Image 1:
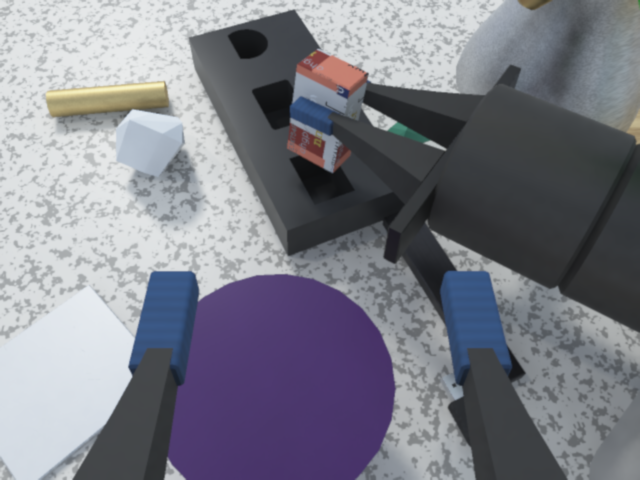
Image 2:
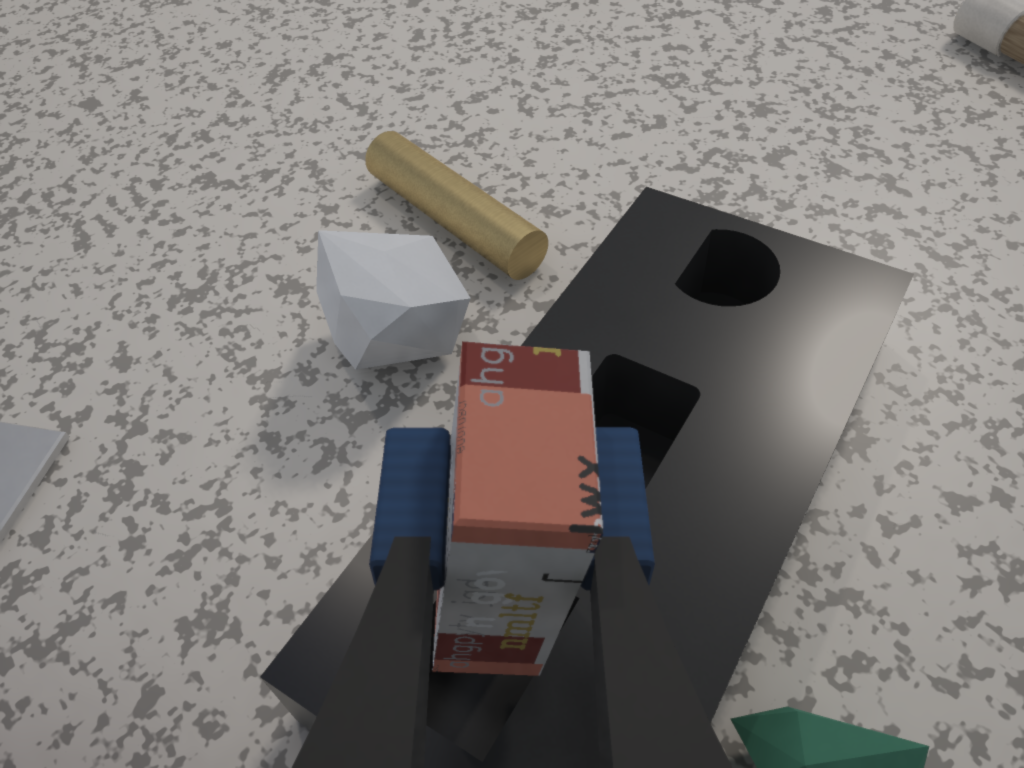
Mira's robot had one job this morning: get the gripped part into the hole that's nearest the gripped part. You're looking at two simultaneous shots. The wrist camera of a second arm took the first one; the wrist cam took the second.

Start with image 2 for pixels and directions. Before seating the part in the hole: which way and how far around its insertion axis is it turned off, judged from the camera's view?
counterclockwise 32°
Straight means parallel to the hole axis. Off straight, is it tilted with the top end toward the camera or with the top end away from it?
Top toward
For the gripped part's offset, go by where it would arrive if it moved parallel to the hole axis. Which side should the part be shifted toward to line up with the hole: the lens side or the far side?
the lens side
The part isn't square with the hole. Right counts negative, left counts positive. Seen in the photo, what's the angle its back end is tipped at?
-10°
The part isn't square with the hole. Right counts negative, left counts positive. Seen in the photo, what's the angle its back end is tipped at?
-10°
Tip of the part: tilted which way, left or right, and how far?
10° to the left
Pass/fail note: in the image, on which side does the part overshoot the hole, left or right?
Right
